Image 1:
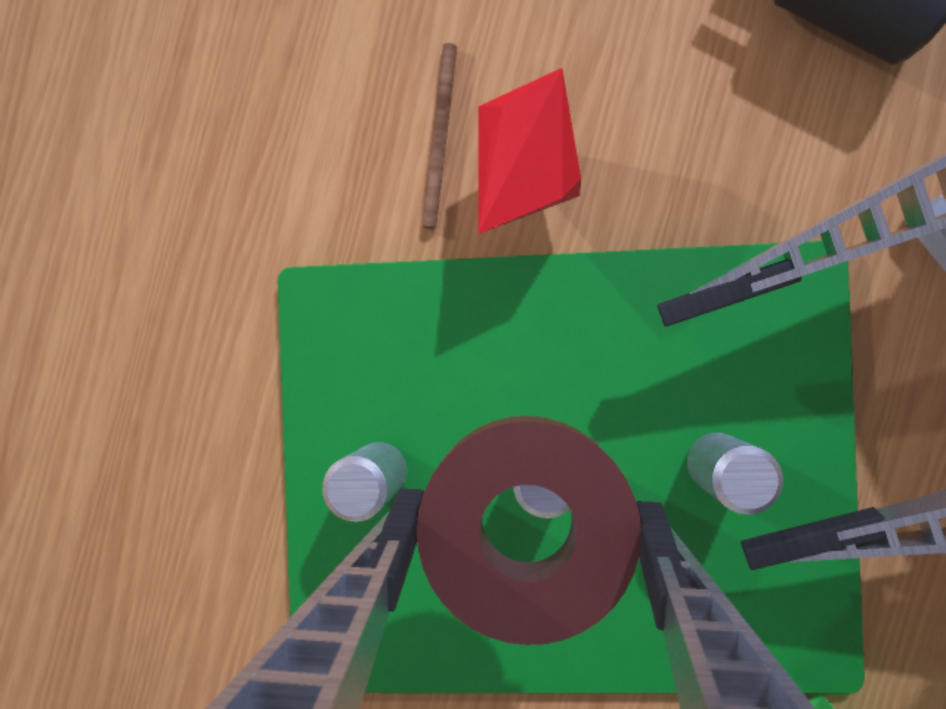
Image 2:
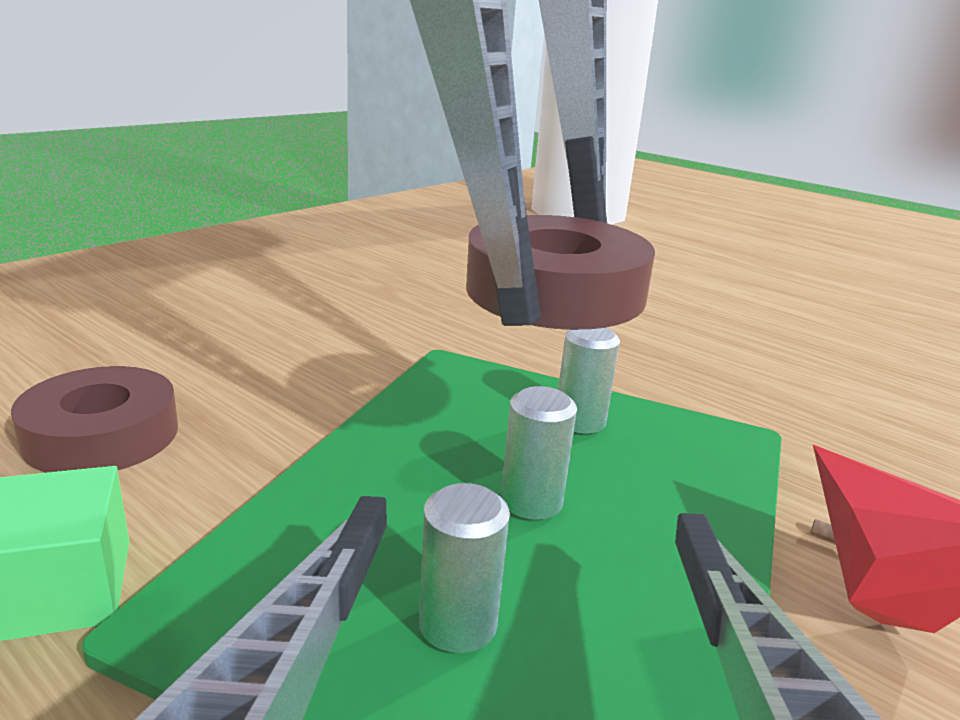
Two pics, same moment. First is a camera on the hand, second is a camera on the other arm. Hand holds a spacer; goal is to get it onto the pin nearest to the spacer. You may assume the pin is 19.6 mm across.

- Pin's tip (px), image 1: [546, 485]
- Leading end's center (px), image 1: [526, 518]
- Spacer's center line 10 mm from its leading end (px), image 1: [527, 527]
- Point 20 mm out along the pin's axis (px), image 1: [548, 499]
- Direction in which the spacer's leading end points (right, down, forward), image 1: [0.05, 0.00, 1.00]
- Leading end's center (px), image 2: [555, 292]
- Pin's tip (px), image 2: [544, 398]
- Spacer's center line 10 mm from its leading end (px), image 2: [558, 258]
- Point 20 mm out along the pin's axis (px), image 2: [552, 336]
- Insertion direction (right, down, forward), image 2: [-0.07, 0.90, 0.43]
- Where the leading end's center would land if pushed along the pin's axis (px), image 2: [543, 389]
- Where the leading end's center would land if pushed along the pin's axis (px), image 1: [527, 493]
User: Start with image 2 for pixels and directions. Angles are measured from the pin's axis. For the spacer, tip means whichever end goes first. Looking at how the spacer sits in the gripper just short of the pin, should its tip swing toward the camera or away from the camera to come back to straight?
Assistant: Its tip should swing 2° toward the camera.
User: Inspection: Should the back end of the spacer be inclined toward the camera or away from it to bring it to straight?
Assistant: The back end should be inclined 2° away from the camera.
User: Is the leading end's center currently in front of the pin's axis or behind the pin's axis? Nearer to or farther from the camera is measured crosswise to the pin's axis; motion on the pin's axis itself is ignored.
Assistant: Behind
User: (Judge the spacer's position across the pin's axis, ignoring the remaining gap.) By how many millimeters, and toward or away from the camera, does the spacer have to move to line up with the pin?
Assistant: 6 mm toward the camera.
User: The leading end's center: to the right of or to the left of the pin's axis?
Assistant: Left
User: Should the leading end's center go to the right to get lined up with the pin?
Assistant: Yes
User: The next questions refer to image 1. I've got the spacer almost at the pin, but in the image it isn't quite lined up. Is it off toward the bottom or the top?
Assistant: bottom
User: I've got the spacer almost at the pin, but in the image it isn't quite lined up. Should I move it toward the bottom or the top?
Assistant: top
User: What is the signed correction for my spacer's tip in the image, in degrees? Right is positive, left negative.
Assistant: 2°
